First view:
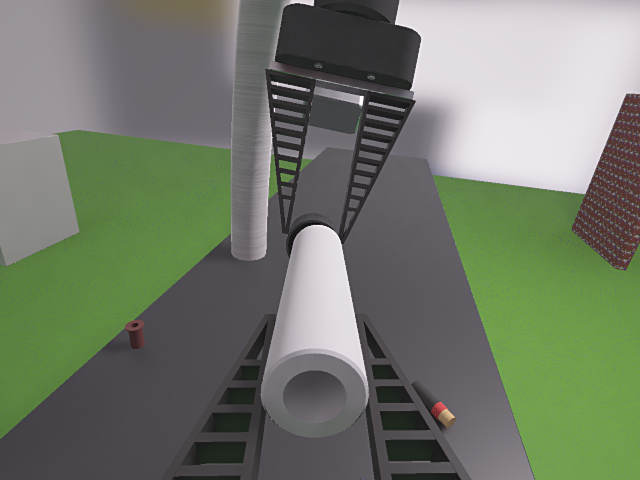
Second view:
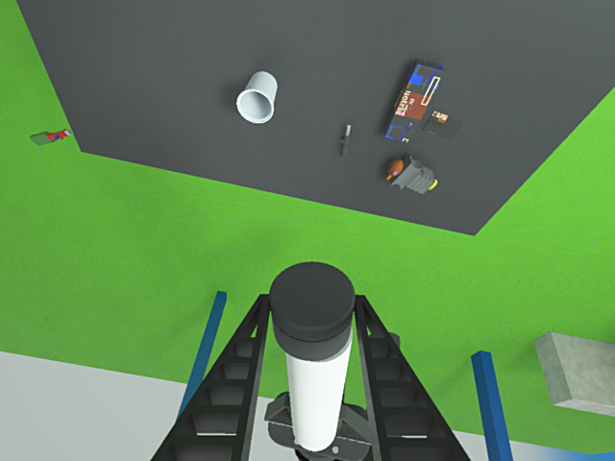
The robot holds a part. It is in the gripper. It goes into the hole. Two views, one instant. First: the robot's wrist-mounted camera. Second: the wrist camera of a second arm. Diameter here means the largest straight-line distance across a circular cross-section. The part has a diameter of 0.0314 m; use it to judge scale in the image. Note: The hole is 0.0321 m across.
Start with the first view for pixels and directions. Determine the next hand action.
Shift the part 2.9 mm left. Then push it straight in.
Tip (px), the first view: (317, 248)
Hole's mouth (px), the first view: (312, 246)
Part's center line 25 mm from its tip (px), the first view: (316, 262)
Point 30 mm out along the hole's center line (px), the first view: (312, 261)
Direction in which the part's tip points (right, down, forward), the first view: [-0.01, -0.30, 0.95]
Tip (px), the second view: (318, 329)
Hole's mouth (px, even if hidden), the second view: (311, 324)
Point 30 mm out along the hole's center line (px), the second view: (311, 357)
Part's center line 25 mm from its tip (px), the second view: (317, 355)
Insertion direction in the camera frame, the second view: [0.00, -0.74, -0.67]
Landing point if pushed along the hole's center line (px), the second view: (318, 325)
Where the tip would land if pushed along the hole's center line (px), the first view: (317, 246)
